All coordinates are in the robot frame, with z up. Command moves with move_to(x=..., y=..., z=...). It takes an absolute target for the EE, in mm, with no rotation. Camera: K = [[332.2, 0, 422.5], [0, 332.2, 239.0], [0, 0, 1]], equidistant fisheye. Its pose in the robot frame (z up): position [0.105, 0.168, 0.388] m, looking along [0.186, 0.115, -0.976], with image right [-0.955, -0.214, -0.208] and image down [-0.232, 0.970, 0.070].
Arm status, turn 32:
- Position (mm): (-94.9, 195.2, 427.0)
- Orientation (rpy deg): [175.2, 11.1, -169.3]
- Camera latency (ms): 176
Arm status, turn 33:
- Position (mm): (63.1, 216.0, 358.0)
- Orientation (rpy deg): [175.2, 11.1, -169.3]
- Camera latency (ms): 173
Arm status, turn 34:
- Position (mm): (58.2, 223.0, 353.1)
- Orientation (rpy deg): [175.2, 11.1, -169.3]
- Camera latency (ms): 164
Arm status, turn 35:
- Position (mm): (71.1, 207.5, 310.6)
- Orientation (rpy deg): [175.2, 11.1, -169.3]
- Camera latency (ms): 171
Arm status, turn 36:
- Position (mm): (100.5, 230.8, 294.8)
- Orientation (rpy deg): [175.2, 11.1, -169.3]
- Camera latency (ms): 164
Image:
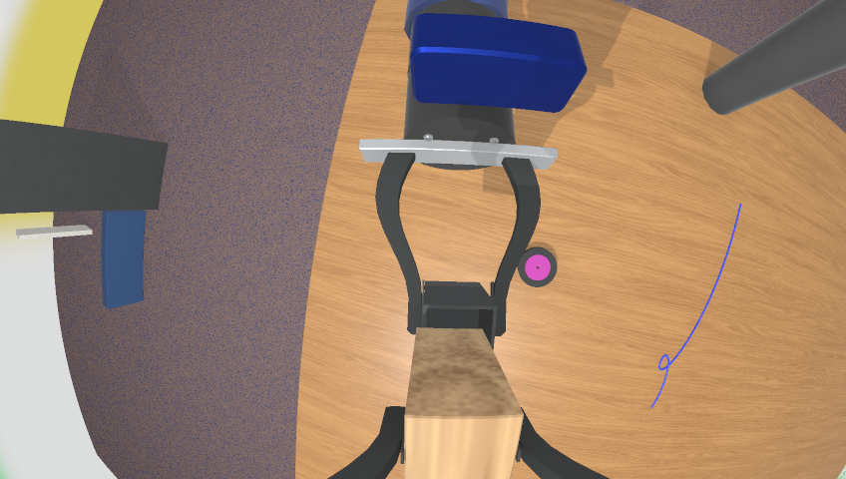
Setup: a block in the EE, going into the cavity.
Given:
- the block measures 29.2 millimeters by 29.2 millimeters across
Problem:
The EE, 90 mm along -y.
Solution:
move_to(x=100.5, y=140.8, z=294.8)
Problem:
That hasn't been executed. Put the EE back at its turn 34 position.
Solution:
move_to(x=58.2, y=223.0, z=353.1)
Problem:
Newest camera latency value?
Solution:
164 ms
